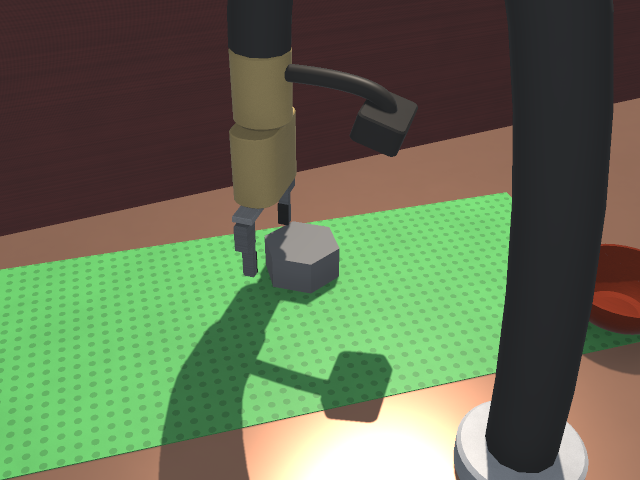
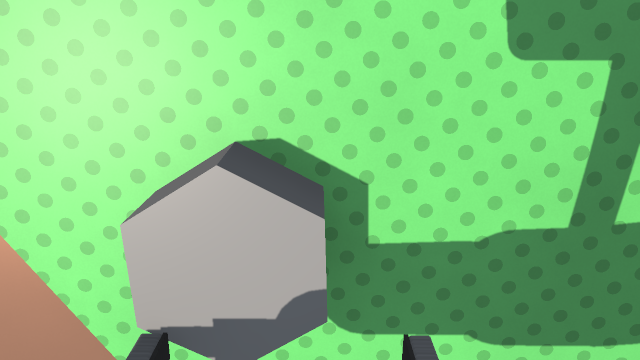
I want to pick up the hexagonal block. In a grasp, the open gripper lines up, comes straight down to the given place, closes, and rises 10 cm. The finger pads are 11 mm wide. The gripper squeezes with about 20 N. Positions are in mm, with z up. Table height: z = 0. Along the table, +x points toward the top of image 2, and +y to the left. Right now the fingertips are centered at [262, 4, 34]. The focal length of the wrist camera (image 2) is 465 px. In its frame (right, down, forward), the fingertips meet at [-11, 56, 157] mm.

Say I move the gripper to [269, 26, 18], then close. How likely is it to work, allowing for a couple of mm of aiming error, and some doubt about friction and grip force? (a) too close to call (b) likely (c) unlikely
b

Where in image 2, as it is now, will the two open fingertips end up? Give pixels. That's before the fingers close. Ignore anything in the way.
[120, 300] and [335, 302]

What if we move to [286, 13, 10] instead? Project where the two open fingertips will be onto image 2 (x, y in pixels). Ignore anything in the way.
[159, 247] and [370, 249]
